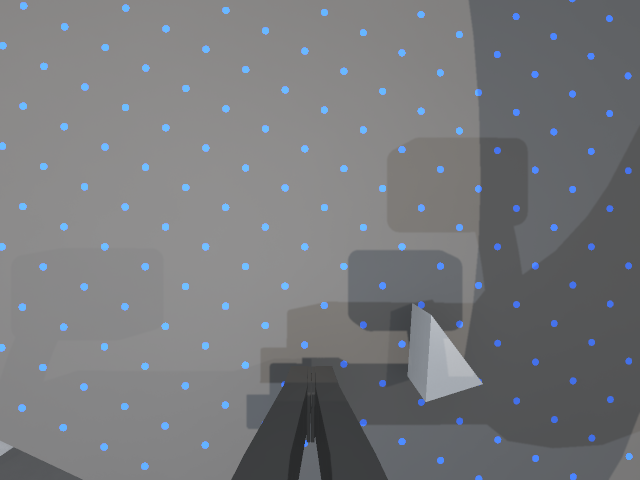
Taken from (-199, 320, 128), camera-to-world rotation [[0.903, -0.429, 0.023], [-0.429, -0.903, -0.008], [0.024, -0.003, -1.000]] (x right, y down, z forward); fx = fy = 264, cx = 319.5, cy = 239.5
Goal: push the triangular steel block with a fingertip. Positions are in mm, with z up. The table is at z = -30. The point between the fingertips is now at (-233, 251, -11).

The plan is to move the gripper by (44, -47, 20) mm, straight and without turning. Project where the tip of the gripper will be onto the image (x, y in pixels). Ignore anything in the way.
(444, 462)

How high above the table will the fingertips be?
40 mm

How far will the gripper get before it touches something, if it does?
All the way

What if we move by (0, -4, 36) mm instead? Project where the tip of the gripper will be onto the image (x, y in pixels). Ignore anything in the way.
(314, 446)

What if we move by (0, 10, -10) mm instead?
(304, 360)

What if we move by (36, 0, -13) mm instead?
(368, 346)

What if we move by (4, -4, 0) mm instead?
(320, 389)
